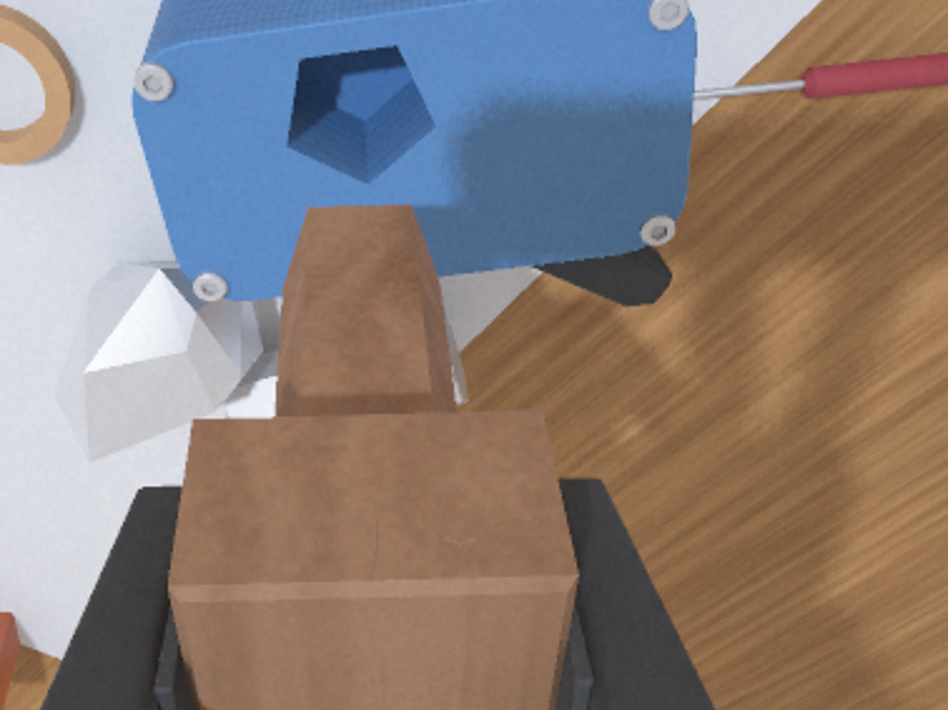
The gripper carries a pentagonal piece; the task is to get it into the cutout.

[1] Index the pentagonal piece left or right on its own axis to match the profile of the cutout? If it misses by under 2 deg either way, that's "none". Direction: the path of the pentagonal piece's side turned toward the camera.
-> left
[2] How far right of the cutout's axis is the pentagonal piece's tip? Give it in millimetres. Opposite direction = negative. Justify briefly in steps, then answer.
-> Leading end at [361, 264], cutout at [357, 114]
Gap along the axis ≈ 40.3 mm
Pushed straight in, it lands at [356, 136]
Its miss has a component of 2.2 px left
Scale that way ≈ 5.74 px/mm
Offset = 2.2 / 5.74 = 0.4 mm
Answer: -0.4
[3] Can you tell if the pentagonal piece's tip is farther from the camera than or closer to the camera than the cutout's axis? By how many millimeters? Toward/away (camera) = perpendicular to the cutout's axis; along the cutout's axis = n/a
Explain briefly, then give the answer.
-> Leading end at [361, 264], cutout at [357, 114]
Gap along the axis ≈ 40.3 mm
Pushed straight in, it lands at [356, 136]
Its miss has a component of 21.8 px farther from the camera
Scale that way ≈ 5.28 px/mm
Offset = 21.8 / 5.28 = 4.1 mm
Answer: 4.1 mm farther
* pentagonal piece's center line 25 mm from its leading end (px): [364, 374]
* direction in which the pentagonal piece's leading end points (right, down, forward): [-0.02, -0.64, 0.76]
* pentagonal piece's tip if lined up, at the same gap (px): [362, 240]
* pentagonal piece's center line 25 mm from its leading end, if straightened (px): [365, 374]
